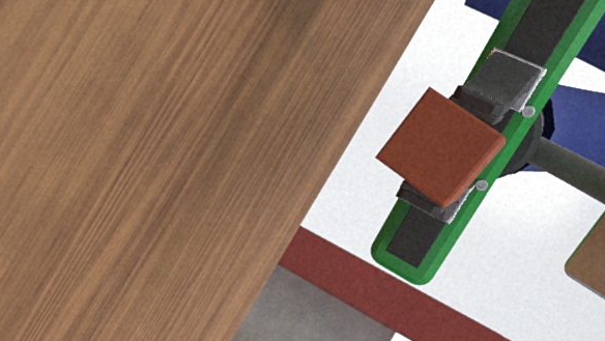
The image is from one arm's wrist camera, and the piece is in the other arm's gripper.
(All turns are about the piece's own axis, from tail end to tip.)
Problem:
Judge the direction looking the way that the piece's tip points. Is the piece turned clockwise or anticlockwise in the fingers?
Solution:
anticlockwise

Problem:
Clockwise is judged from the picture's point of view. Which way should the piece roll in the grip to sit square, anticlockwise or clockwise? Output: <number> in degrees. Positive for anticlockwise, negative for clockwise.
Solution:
8

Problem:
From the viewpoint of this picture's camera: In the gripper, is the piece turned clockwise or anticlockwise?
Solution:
clockwise
